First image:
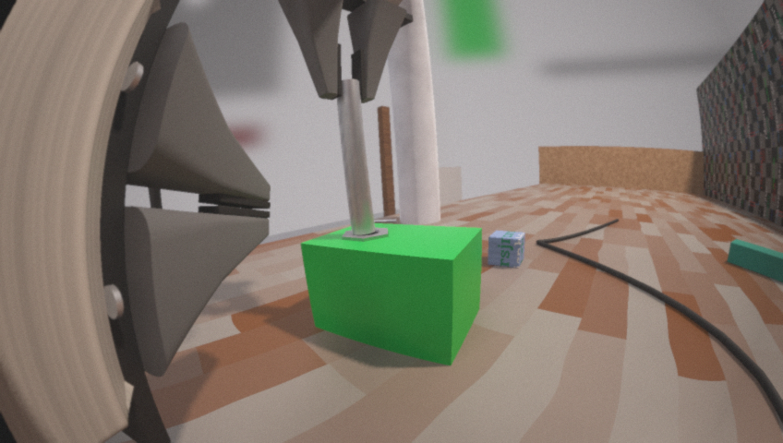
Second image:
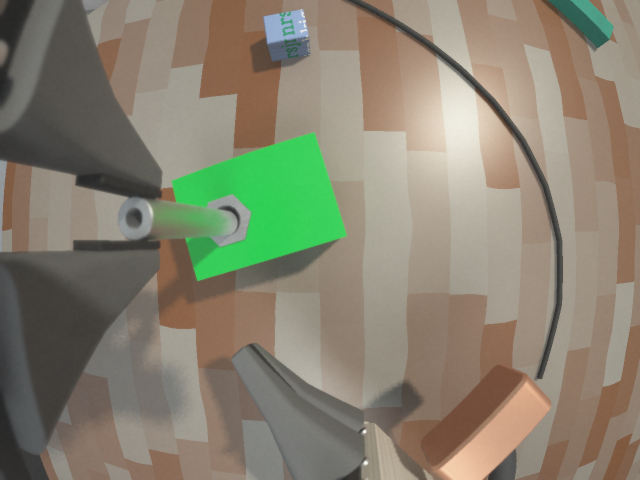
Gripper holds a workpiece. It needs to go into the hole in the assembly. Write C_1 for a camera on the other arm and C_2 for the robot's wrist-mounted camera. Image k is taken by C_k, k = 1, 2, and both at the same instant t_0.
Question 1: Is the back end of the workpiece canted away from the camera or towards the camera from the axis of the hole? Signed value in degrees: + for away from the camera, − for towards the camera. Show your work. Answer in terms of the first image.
If it were straight, the workpiece would be seen about 78° from end-on
It's seen about 78° from end-on
Its back end leans 78 - 78 = 0°
=> 0
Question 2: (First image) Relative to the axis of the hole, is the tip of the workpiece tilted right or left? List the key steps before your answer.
Tip at (363, 231)
50 mm back along its center line: (352, 135)
If it were straight, that would be at (356, 134)
The difference has a component of 4.6 px left
At about 1.98 px/mm, that's 4.6 / 1.98 = 2.3 mm
Its back end leans asin(2.3 / 50) = 3° that way, so its tip points right
=> Right
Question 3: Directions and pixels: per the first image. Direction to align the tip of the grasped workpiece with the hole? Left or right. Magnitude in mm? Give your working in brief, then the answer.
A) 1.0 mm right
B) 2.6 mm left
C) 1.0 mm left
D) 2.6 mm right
Tip at (363, 231), hole at (365, 232)
Gap along the axis ≈ 0.4 mm
Pushed straight in, it lands at (363, 232)
Its miss has a component of 2.0 px left
Scale that way ≈ 1.92 px/mm
Offset = 2.0 / 1.92 = 1.0 mm
=> A
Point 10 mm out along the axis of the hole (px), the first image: (364, 213)
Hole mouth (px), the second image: (226, 220)
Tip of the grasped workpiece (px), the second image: (225, 223)
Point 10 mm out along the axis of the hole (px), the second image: (219, 219)
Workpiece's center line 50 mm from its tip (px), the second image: (179, 220)
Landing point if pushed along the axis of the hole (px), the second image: (226, 223)
